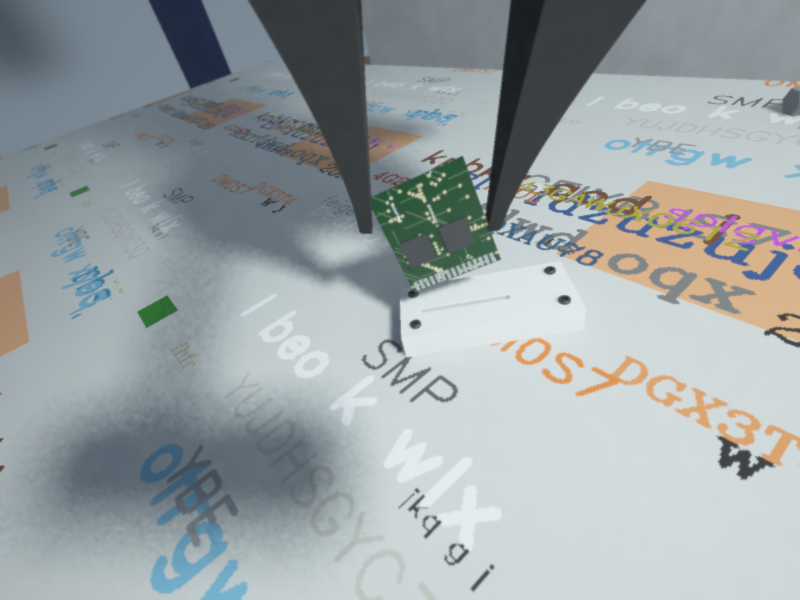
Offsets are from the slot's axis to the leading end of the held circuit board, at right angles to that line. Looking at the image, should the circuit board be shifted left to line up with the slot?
No
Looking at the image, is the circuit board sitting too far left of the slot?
Yes
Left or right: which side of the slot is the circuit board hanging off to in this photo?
left
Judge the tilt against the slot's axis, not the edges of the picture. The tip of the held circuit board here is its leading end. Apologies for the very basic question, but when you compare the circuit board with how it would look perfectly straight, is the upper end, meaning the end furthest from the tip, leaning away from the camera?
Yes
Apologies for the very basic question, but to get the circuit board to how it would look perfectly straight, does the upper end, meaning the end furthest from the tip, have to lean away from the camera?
No
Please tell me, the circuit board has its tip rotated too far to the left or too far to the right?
Too far to the right.
